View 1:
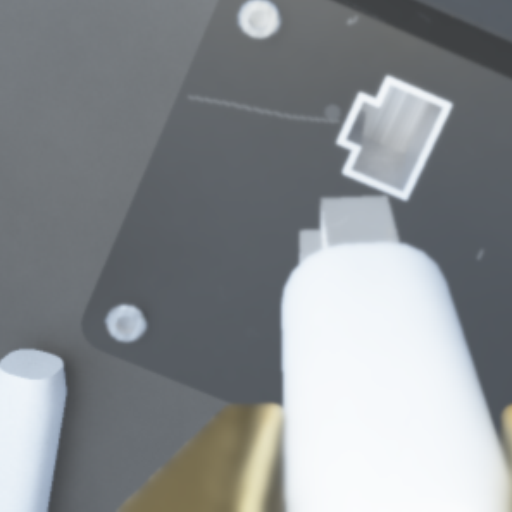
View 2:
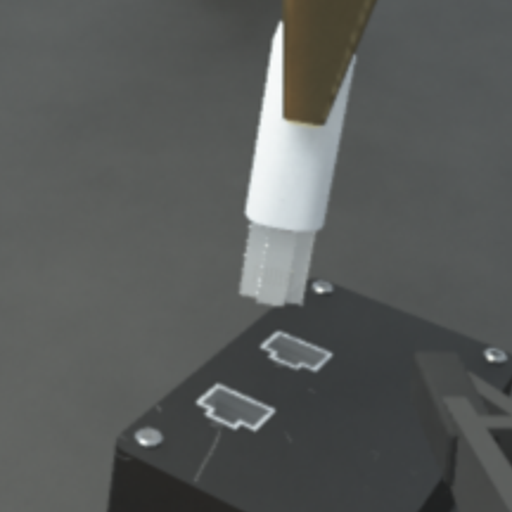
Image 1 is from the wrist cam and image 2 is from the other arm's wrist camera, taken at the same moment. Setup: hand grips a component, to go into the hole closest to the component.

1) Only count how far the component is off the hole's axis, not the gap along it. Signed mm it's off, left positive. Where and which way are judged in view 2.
-2.6 mm
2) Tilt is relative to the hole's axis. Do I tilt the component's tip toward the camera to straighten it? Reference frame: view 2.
No.
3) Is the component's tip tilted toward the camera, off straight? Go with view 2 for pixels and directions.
Yes.
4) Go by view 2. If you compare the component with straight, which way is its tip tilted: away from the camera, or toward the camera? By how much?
Toward the camera, 7 degrees
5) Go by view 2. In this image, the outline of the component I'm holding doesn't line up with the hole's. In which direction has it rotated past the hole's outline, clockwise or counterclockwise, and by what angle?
Counterclockwise, 24°.
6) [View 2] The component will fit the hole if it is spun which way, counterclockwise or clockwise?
clockwise
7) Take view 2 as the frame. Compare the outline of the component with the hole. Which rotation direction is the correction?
Clockwise
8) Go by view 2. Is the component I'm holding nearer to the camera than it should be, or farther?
It's nearer than it should be.
